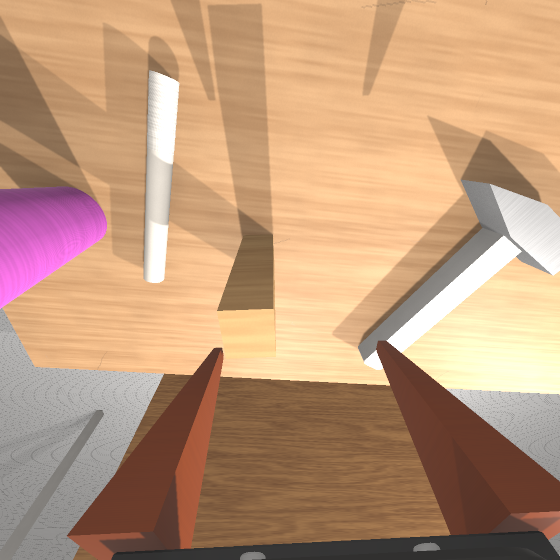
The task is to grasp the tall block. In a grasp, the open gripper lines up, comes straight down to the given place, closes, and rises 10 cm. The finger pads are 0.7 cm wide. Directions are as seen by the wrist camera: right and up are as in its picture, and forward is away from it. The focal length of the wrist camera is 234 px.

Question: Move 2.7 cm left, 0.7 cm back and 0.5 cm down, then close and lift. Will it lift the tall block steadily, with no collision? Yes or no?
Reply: No

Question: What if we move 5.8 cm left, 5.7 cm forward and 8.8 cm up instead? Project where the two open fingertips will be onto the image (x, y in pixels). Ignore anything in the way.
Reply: [164, 211] and [268, 207]

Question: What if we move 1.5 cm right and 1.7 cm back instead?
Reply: [247, 363] and [426, 355]

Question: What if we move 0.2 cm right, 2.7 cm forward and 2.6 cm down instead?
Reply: [237, 379] and [363, 374]

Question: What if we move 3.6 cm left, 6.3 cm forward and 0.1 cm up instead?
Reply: [196, 325] and [297, 321]

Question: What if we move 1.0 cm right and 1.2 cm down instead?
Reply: [242, 374] and [395, 367]

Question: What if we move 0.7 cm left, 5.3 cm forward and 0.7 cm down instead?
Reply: [230, 339] and [337, 335]

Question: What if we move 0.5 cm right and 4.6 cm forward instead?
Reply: [245, 331] and [356, 326]

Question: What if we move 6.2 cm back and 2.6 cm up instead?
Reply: [159, 321] and [482, 308]
